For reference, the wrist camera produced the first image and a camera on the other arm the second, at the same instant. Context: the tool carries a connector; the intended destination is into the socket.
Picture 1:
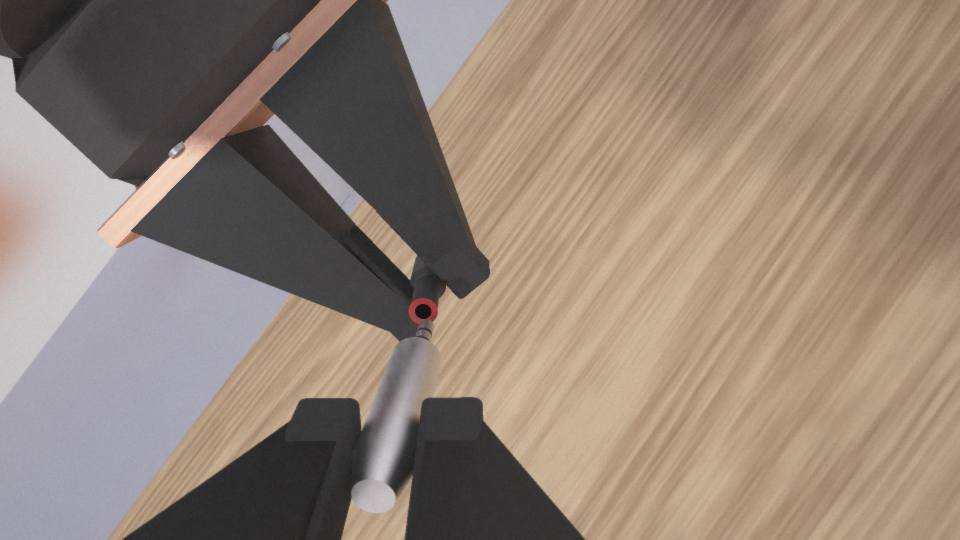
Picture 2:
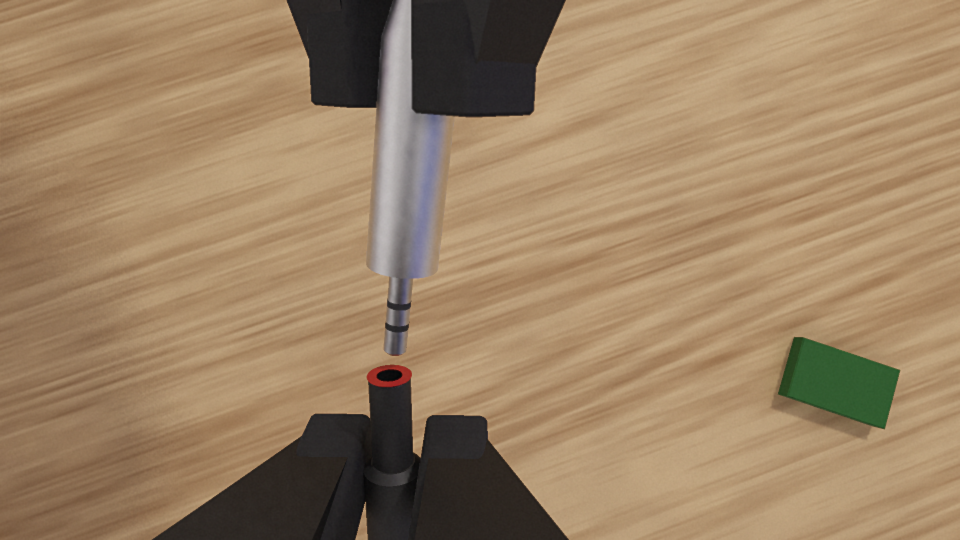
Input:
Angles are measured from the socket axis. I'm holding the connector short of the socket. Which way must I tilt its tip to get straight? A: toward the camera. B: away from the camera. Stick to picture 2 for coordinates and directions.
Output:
A

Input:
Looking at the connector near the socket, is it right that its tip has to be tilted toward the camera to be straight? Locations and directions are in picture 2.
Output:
Yes

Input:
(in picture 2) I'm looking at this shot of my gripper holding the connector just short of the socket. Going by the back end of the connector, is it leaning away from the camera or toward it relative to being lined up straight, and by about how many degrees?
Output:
Toward the camera, 2°

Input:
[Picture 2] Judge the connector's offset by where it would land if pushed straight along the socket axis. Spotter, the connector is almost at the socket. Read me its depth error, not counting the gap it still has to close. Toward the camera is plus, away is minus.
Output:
-2.1 mm

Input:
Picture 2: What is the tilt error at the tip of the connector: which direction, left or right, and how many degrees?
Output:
Left, 6°

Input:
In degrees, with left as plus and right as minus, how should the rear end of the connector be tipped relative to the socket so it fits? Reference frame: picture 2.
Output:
+6°

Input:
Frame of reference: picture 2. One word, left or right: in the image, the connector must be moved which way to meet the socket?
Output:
left

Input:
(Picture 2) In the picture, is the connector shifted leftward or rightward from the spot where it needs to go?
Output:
It's shifted rightward.
